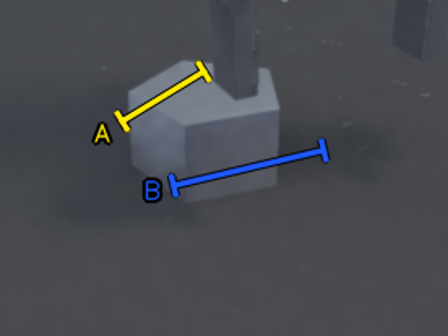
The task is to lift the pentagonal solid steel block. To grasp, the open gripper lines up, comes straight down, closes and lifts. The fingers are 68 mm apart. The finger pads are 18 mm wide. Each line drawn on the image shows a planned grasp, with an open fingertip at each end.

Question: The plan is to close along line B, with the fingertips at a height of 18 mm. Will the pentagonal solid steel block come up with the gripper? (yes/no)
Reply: no
